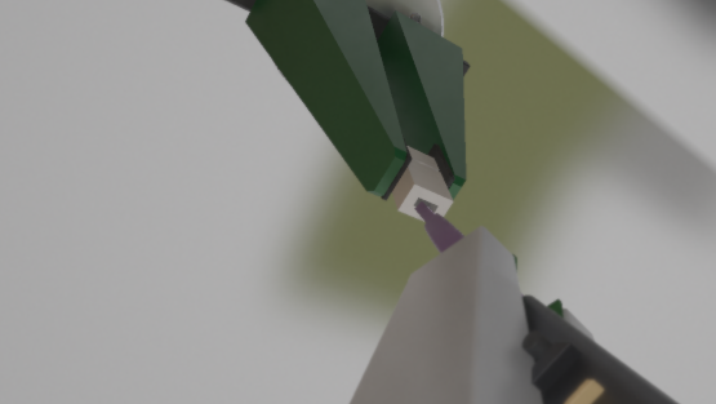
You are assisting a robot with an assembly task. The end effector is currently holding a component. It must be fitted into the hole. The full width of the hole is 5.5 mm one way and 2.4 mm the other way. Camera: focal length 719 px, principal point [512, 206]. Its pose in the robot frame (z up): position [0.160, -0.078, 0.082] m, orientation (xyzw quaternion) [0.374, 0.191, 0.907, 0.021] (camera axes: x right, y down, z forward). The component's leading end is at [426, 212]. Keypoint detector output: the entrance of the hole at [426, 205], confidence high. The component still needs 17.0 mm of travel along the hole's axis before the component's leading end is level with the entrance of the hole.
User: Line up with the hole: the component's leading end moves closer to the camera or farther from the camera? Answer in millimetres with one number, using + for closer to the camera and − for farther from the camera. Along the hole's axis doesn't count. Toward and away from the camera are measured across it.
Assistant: -9.1
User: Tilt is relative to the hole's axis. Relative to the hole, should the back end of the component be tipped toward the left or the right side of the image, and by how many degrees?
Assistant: Toward the left side, 7 degrees
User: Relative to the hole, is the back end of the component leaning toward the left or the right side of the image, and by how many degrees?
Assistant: Toward the right side, 7 degrees
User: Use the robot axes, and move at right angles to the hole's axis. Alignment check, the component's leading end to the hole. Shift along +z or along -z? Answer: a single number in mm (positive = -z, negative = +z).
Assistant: -7.6
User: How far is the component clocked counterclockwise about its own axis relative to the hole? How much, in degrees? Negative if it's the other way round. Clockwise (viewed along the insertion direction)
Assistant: -18
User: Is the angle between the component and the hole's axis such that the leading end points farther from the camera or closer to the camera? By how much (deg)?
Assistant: farther, 14 degrees
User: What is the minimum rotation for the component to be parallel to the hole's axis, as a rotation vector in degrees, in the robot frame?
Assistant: [-6, 4, 13]
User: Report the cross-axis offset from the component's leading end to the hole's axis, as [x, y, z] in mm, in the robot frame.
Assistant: [2.5, -4.3, 7.6]
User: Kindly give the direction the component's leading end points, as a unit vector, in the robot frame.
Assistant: [0.84, 0.47, 0.27]
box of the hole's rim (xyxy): [413, 197, 438, 214]
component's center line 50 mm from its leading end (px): [508, 304]
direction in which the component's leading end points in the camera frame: [-0.34, -0.25, 0.91]
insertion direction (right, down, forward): [-0.29, -0.50, 0.82]
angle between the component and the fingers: 25 degrees
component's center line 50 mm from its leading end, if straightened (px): [492, 383]
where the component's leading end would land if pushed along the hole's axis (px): [411, 174]
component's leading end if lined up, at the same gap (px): [441, 245]
